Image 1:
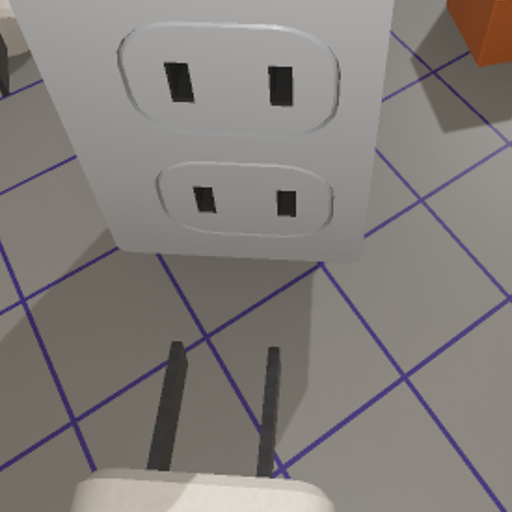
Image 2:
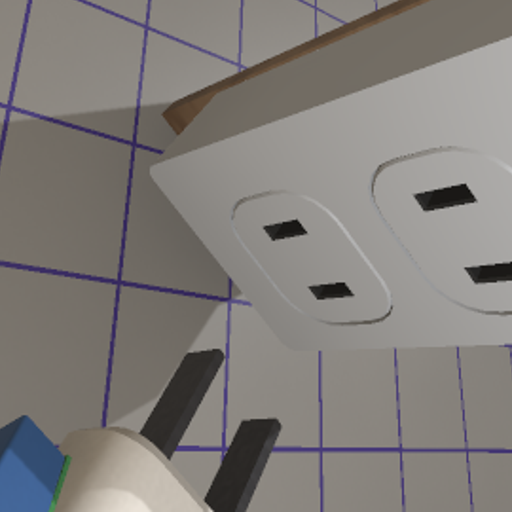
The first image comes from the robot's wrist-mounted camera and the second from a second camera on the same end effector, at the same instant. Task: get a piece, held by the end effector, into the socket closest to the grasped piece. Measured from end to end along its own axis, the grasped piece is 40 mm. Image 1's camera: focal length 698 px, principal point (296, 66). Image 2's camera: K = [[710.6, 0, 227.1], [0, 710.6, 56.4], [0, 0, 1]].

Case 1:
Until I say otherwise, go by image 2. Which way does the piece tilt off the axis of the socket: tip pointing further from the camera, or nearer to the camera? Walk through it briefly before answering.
If it were straight, the piece would be seen about 66° from end-on
It's seen about 61° from end-on
Its tail end leans 66 - 61 = 5° nearer to the camera, so its tip points further from the camera
Answer: further

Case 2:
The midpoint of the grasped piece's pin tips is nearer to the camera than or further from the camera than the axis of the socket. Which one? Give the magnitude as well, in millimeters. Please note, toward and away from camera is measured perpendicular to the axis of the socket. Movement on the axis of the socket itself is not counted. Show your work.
Image 2: tip at (235, 387), socket at (307, 261)
Image 1: tip at (227, 353), socket at (245, 202)
Let g be the gap along the axis, d the offset away from image 2's camera, and s the offset to the right in image 2
s ≈ 0.0 mm
In image 2 it looks 18.9 mm out along the axis: 0.82 g + 0.57 d = 18.9
In image 1 it looks 0.1 mm across the axis (right is positive): 0.66 d + 0.75 s = 0.1
Solving: g = 22.9 mm, d = 0.2 mm
Answer: further, 0.2 mm

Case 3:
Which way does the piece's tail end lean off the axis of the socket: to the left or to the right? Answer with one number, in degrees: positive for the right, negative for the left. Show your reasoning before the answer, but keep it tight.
Tip at (235, 387)
10 mm back along its center line: (200, 456)
If it were straight, that would be at (195, 456)
The difference has a component of 4.3 px to the right
At about 8.5 px/mm, that's 4.3 / 8.5 = 0.5 mm
Its tail end leans asin(0.5 / 10) = 3° that way, so its tip points to the left
Answer: 3
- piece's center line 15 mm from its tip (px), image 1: (210, 478)
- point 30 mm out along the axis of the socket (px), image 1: (219, 409)
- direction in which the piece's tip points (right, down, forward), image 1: [0.06, -0.69, 0.72]
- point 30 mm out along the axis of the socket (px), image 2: (207, 434)
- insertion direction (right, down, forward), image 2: [0.50, -0.52, 0.69]
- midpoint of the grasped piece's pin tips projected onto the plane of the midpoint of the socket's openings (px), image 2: (307, 261)
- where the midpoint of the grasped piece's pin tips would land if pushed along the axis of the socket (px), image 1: (246, 202)
